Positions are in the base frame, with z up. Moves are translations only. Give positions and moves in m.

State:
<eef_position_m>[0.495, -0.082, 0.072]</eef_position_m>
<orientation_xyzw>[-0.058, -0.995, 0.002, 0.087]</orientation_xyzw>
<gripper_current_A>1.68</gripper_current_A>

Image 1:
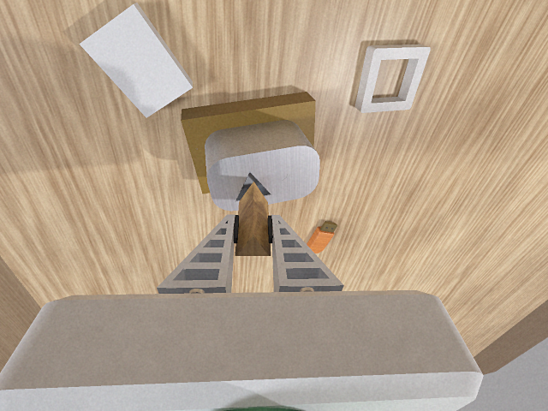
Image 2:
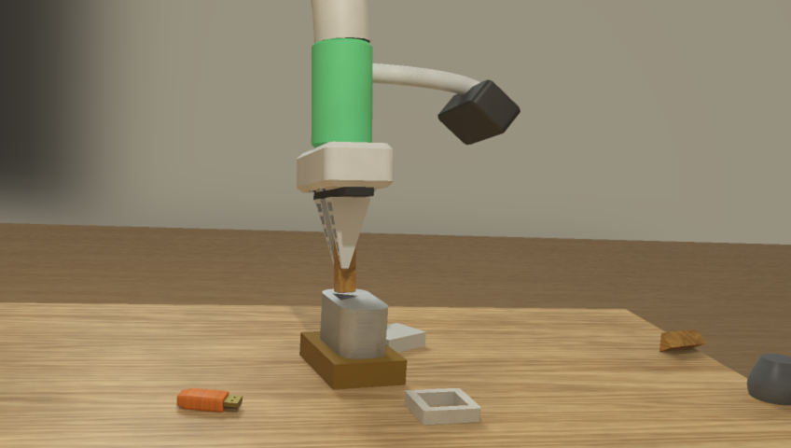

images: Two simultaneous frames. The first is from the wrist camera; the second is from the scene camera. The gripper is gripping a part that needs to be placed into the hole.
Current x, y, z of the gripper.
[0.495, -0.082, 0.072]
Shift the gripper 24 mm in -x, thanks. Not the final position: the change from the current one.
[-0.024, 0.000, 0.000]
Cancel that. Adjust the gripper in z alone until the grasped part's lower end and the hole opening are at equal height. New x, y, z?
[0.495, -0.082, 0.069]
